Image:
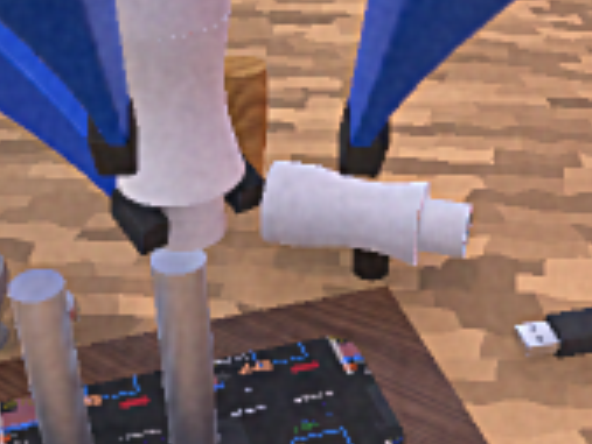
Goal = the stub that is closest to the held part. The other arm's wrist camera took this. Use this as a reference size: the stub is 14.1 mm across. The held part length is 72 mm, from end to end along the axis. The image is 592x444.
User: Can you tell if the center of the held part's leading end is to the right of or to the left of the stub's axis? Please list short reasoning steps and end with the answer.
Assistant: Leading end at (187, 230), stub at (177, 258)
Gap along the axis ≈ 7.3 mm
Pushed straight on, it lands at (189, 254)
Its miss has a component of 12.0 px to the right
Scale that way ≈ 3.98 px/mm
Offset = 12.0 / 3.98 = 3.0 mm
Answer: right
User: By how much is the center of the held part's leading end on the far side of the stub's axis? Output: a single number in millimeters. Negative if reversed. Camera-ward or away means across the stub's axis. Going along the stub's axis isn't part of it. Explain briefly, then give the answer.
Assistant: Leading end at (187, 230), stub at (177, 258)
Gap along the axis ≈ 7.3 mm
Pushed straight on, it lands at (189, 254)
Its miss has a component of 2.3 px further from the camera
Scale that way ≈ 2.27 px/mm
Offset = 2.3 / 2.27 = 1.0 mm
Answer: +1.0
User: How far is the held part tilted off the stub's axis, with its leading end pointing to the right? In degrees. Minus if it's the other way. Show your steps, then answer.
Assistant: Leading end at (187, 230)
50 mm back along its center line: (165, 44)
If it were straight, that would be at (174, 44)
The difference has a component of 9.3 px to the left
At about 4.52 px/mm, that's 9.3 / 4.52 = 2.1 mm
Its top leans asin(2.1 / 50) = 2° that way, so its leading end points to the right
Answer: +2
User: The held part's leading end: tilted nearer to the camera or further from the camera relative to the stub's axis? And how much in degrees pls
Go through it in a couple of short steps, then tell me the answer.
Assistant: If it were straight, the held part would be seen about 57° from end-on
It's seen about 57° from end-on
Its top leans 57 - 57 = 0°
Answer: 0 deg
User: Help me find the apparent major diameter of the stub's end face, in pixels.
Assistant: 56
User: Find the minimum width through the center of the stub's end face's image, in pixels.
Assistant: 32
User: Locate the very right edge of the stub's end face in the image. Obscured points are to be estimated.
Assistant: (205, 255)
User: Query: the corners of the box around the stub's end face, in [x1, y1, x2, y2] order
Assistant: [149, 242, 205, 274]
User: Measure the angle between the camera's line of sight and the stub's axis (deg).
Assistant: 55
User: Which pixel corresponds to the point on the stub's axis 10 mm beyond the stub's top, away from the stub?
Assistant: (175, 225)
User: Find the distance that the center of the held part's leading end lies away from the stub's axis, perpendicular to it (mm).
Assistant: 3.2
